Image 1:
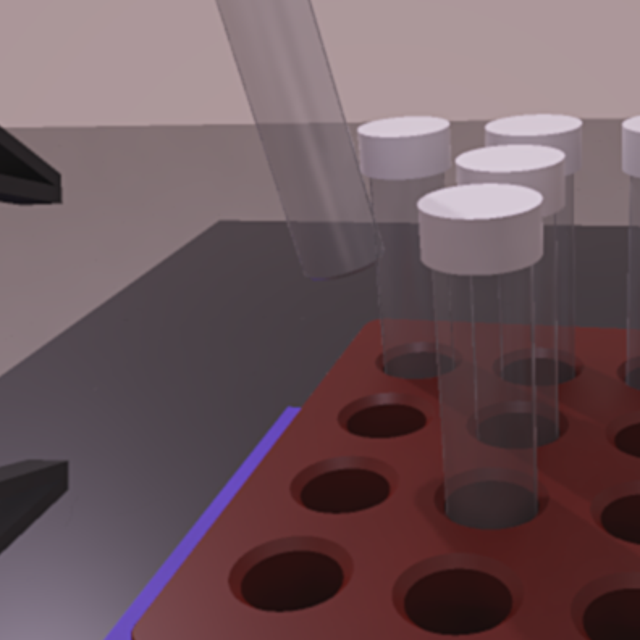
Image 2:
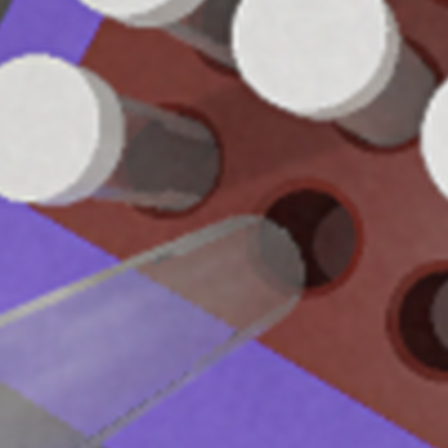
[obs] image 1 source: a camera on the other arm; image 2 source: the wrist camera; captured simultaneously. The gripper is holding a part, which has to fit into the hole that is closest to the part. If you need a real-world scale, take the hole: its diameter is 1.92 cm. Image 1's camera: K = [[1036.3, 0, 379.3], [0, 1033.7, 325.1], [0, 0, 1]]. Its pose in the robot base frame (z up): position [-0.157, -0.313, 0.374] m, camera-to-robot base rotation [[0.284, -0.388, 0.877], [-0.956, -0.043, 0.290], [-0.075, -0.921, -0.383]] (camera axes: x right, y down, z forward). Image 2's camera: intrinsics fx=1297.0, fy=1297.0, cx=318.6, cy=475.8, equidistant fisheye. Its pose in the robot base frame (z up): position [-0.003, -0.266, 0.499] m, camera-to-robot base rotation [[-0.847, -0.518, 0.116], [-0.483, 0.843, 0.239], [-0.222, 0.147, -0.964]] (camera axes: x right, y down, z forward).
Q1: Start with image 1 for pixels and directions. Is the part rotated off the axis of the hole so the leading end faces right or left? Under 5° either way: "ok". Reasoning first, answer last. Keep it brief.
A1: Leading end at [345, 265]
50 mm back along its center line: [276, 41]
If it were straight, that would be at [323, 33]
The difference has a component of 48.5 px left
At about 4.92 px/mm, that's 48.5 / 4.92 = 9.9 mm
Its tail end leans asin(9.9 / 50) = 11° that way, so its leading end points right
Answer: right

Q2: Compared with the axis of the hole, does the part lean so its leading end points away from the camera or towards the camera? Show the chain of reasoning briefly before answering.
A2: If it were straight, the part would be seen about 71° from end-on
It's seen about 74° from end-on
Its tail end leans 74 - 71 = 3° away from the camera, so its leading end points towards the camera
Answer: towards

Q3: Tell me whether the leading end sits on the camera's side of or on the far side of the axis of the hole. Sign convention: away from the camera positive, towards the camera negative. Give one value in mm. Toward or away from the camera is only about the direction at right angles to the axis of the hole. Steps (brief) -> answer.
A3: Image 1: leading end at [345, 265], hole at [385, 414]
Image 2: leading end at [251, 271], hole at [304, 238]
Let g be the gap along the axis, d the offset away from image 1's camera, and s the offset to the right in image 1
s ≈ -6.3 mm
In image 1 it looks 33.5 mm out along the axis: 0.89 g + 0.46 d + 0.01 s = 33.5
In image 2 it looks 7.7 mm out along the axis: 0.24 g + 0.97 d - 0.04 s = 7.7
Solving: g = 38.7 mm, d = -1.9 mm
Answer: -1.9

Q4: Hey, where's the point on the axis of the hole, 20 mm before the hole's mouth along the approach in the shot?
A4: [379, 337]

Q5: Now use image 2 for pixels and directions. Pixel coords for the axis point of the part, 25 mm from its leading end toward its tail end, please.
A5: [191, 303]

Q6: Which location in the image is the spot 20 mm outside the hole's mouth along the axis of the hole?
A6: [277, 234]

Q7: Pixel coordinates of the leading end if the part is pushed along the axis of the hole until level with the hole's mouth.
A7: [307, 272]

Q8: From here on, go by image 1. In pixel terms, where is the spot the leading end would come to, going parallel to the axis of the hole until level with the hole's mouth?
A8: [359, 420]
